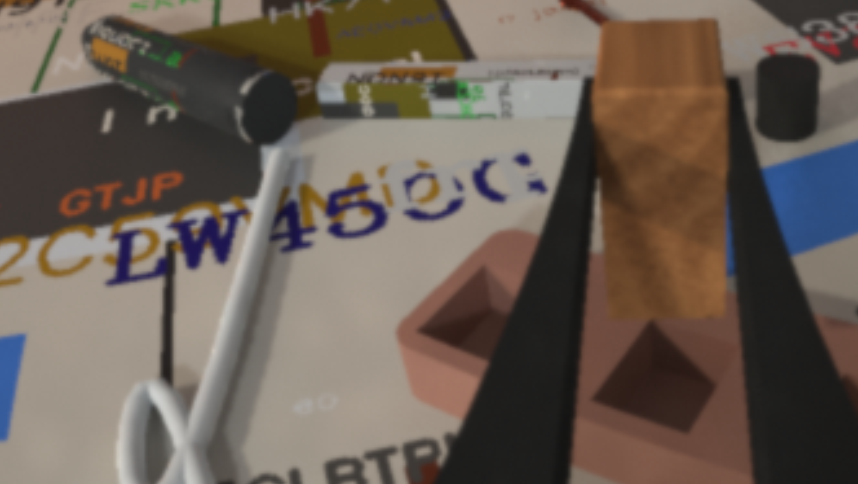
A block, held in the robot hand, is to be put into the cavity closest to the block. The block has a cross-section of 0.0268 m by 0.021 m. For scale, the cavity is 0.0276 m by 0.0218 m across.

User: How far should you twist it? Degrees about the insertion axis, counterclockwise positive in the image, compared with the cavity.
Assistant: -26

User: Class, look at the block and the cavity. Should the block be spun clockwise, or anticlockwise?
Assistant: clockwise

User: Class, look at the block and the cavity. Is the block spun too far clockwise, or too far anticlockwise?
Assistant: anticlockwise
